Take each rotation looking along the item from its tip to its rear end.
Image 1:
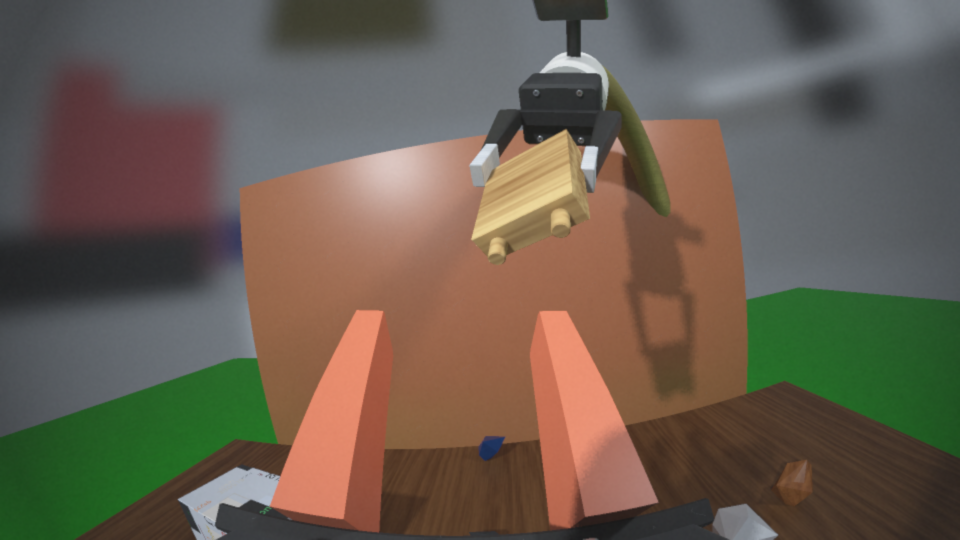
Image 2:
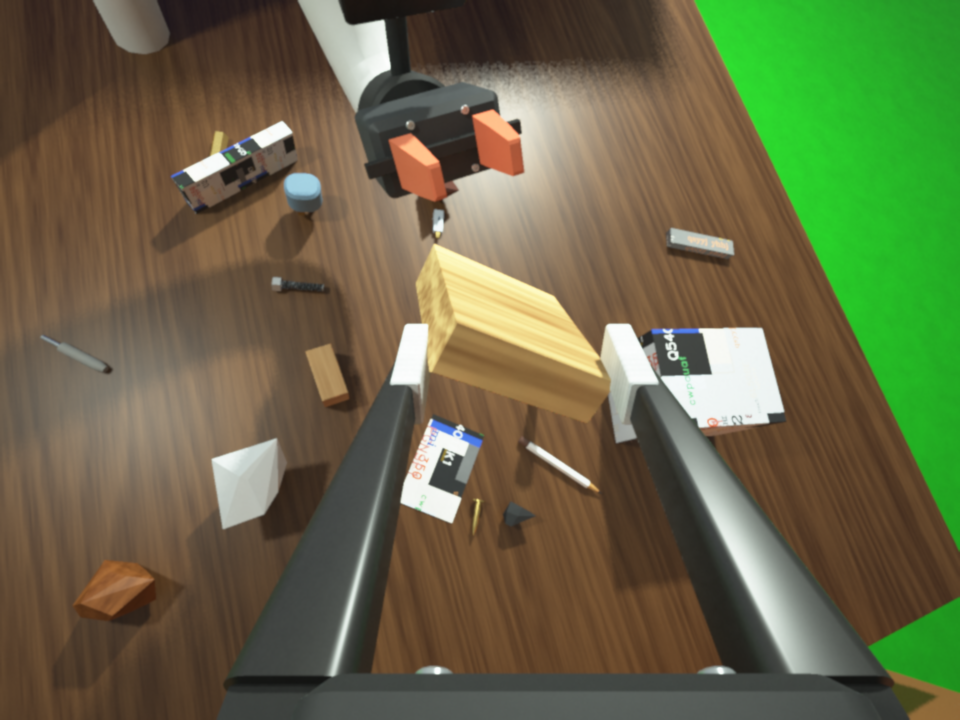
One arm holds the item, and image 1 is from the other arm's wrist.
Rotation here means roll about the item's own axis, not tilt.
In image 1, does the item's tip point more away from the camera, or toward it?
toward
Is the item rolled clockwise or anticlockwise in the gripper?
anticlockwise
